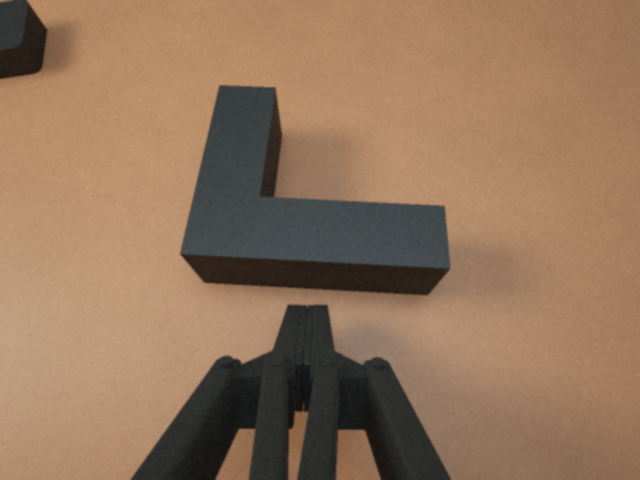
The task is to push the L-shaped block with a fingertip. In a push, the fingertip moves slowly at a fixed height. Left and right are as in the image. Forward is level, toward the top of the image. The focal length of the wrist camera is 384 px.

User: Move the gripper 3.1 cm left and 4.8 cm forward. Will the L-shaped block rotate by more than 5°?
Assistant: Yes.
